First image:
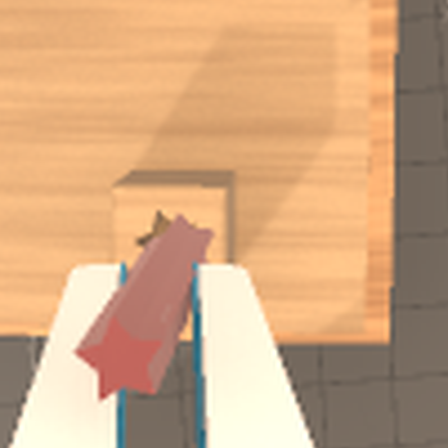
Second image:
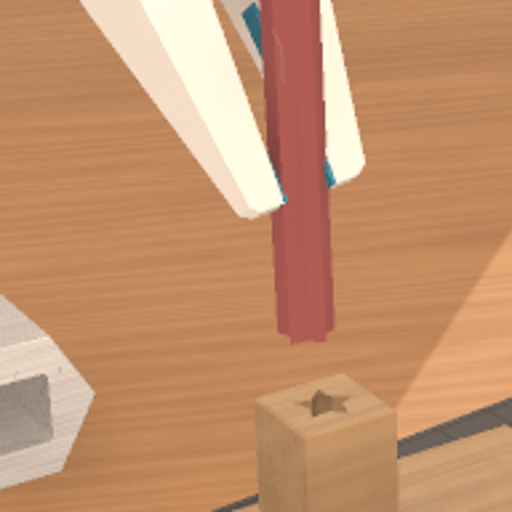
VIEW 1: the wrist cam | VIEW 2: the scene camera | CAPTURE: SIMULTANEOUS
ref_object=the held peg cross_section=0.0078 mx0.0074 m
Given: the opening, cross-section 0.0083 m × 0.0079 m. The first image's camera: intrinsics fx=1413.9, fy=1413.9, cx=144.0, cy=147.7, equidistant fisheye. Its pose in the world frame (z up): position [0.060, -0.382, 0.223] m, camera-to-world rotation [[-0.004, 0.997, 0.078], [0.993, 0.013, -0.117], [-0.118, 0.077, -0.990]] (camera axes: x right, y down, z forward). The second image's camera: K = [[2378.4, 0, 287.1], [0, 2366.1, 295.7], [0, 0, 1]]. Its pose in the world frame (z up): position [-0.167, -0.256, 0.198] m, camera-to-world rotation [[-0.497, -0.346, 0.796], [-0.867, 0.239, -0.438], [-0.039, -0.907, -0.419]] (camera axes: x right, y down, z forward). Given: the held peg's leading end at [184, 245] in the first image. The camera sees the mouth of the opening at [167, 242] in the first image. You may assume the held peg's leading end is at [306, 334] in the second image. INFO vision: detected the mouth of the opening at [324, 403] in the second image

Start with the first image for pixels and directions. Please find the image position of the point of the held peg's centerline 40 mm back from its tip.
[134, 335]
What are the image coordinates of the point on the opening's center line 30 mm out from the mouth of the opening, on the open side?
[138, 283]
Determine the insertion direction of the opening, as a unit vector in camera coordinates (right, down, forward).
[0.12, -0.08, 0.99]
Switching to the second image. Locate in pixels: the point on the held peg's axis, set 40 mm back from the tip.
[292, 47]
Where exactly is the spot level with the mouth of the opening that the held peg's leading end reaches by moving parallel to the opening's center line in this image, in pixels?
[309, 413]
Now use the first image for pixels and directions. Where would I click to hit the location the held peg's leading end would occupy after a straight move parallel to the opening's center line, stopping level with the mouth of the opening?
[193, 231]
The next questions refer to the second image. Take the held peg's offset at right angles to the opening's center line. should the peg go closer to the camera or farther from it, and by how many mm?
farther from the camera, 2.9 mm
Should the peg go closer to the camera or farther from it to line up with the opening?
Farther
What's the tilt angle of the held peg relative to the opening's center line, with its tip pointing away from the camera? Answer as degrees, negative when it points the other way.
-3.6
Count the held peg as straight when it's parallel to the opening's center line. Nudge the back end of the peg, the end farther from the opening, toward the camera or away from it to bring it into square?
Toward the camera
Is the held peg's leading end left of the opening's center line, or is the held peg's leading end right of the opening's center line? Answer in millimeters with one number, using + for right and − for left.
-2.1
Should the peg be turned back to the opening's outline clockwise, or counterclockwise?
counterclockwise
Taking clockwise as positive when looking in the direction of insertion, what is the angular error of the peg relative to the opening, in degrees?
8.7°
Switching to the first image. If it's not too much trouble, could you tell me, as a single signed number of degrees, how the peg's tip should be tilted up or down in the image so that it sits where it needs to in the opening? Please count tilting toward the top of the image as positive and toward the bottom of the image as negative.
-3.4°
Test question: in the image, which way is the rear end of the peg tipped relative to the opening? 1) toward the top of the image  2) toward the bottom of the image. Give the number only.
2
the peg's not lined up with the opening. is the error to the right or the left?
to the right
